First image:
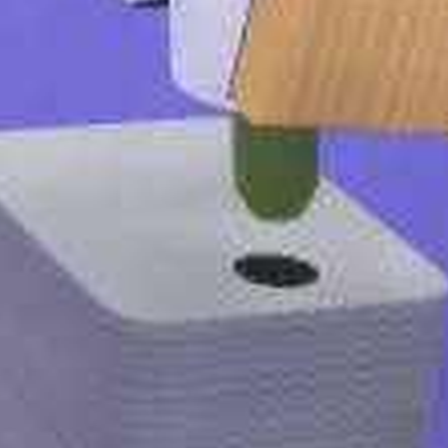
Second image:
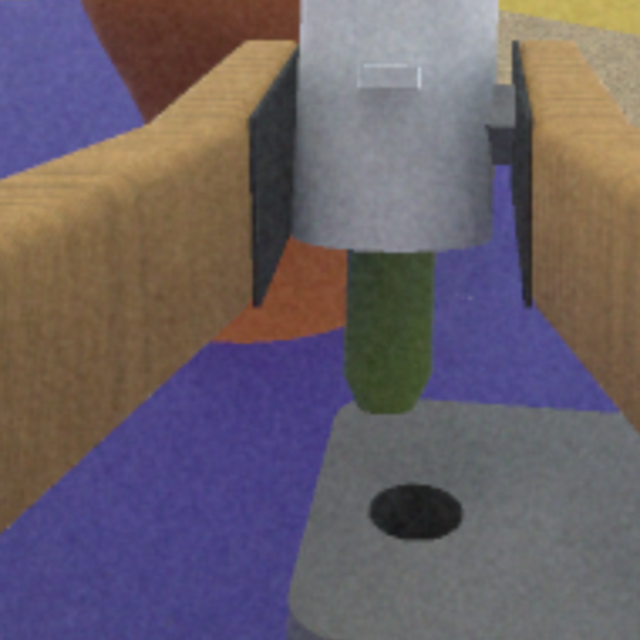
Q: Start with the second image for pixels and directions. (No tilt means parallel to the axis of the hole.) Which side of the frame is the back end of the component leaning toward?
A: Left
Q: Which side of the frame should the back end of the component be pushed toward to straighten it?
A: Right
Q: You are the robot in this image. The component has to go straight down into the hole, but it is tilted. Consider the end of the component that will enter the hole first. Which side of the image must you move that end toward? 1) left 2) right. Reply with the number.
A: 1
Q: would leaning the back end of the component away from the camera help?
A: no
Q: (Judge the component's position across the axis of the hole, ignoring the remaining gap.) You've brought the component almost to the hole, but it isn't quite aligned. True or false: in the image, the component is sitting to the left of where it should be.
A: True
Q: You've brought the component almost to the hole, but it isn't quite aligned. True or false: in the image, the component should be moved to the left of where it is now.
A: False
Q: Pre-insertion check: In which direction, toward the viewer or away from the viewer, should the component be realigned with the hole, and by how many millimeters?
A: Toward the viewer, 2.8 mm
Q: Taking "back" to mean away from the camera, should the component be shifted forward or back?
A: forward
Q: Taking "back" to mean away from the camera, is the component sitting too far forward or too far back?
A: too far back
